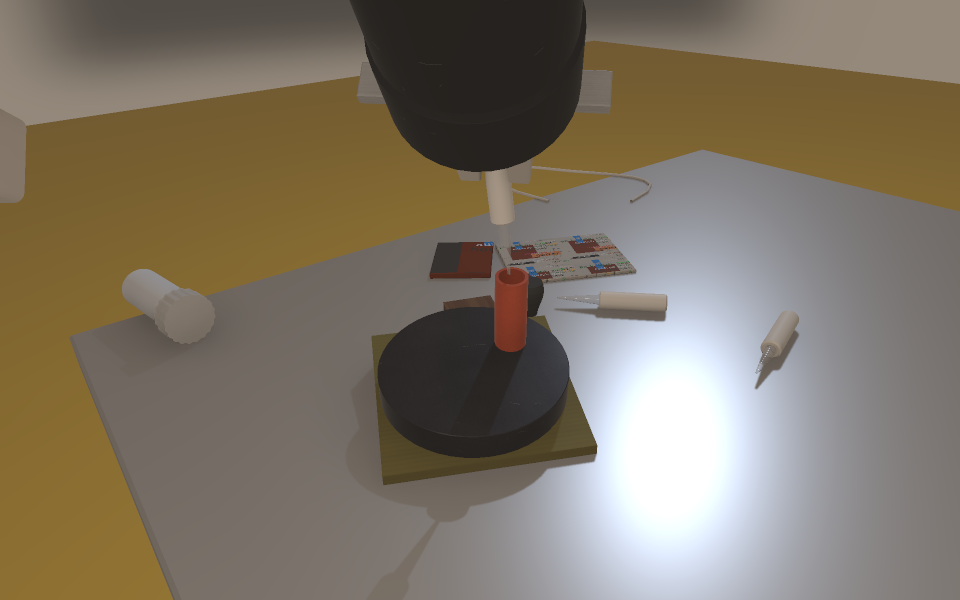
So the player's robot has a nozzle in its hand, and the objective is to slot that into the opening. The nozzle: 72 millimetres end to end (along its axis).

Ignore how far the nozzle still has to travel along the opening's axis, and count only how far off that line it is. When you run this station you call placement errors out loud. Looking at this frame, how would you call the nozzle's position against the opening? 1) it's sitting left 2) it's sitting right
1
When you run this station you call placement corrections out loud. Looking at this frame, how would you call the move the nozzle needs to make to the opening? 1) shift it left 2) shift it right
2
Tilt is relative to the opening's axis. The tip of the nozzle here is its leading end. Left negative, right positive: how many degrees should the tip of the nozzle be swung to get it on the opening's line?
-7°
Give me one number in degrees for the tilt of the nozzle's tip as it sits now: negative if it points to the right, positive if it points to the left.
-7°
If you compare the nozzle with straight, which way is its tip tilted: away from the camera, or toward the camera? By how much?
Toward the camera, 9 degrees
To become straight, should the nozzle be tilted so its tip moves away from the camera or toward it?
It should be tilted so its tip moves away from the camera.
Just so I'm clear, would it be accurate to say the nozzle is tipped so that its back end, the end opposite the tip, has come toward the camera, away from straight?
No
